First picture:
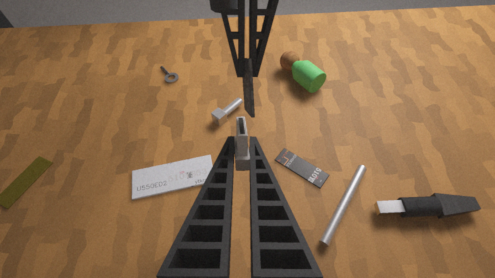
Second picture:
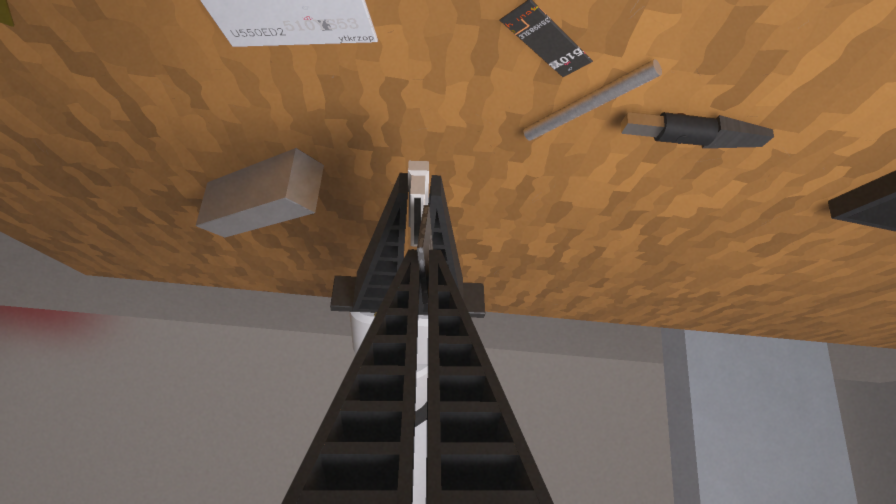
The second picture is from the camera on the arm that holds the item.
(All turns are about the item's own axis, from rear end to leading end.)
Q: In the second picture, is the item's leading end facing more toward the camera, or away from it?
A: Away
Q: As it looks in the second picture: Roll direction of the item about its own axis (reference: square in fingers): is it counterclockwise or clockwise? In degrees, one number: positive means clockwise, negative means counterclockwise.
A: -6
